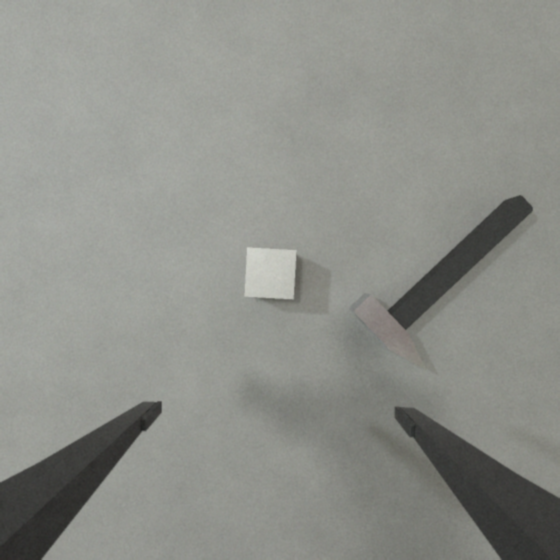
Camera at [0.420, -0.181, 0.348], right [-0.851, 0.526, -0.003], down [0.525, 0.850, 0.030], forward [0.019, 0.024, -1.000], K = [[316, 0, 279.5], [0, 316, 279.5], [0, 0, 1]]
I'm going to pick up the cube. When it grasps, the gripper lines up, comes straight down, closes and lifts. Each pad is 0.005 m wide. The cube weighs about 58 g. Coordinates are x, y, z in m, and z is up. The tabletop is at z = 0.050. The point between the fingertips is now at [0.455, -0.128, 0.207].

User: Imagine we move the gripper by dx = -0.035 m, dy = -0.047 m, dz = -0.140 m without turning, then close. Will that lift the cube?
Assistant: Yes.

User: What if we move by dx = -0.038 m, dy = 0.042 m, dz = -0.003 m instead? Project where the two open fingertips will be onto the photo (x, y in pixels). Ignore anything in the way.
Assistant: [281, 437] and [507, 442]

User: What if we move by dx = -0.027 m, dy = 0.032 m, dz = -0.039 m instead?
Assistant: [257, 400] and [439, 404]
